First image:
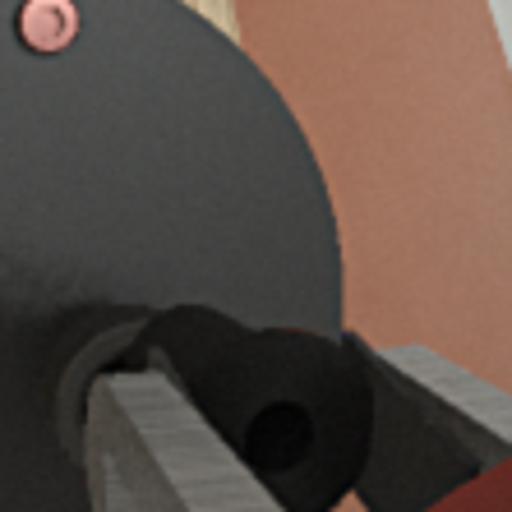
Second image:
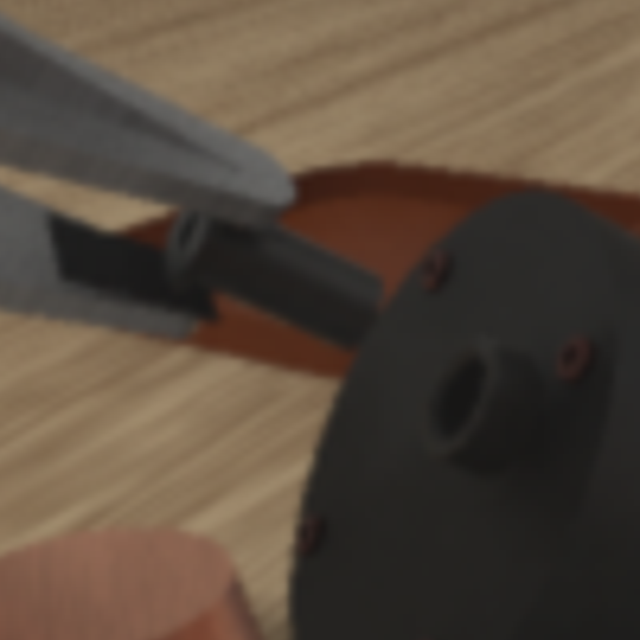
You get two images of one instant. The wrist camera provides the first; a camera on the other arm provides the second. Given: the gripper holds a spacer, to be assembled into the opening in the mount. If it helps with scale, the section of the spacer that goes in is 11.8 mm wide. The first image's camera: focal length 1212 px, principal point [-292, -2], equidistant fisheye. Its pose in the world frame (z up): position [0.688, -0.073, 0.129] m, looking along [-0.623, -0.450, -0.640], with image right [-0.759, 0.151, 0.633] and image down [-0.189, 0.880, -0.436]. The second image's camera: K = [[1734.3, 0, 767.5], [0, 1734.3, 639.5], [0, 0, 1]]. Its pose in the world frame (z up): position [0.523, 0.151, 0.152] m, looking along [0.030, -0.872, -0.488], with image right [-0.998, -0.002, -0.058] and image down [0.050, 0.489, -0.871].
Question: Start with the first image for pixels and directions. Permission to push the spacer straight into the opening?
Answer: Not yet. Tilt the spacer's tail end 4° toward the bottom of the picture, pivoting on its tip. Move the spacer 8.6 mm toward the bottom of the picture. Then slide it straight in.

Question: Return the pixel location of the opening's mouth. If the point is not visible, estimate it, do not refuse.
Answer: [140, 406]

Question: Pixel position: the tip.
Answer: [186, 365]

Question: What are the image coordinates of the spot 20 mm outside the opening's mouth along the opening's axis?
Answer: [195, 471]

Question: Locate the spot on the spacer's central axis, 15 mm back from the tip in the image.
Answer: [235, 403]

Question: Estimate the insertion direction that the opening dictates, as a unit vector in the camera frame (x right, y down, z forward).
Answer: [0.09, 0.02, 1.00]

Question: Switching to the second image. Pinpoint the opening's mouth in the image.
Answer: [455, 395]

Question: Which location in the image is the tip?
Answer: [362, 313]

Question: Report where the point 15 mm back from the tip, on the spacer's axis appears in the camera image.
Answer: [263, 265]

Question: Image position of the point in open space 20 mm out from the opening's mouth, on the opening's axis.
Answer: [331, 340]

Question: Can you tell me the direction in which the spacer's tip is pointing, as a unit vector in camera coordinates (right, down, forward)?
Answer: [0.75, 0.31, 0.58]

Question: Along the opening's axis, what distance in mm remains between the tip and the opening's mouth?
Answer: 14.6 mm

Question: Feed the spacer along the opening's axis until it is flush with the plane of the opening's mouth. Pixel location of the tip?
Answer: [450, 353]

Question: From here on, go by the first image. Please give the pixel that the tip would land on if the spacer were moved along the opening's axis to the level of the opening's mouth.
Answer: [145, 328]

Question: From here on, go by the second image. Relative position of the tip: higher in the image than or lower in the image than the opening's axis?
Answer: Higher

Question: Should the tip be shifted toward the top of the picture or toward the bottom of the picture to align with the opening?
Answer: Down

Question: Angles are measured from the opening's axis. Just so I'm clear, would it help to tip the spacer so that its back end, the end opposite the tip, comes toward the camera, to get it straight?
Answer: Yes

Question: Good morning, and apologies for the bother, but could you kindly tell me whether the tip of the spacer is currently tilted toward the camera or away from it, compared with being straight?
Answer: Toward
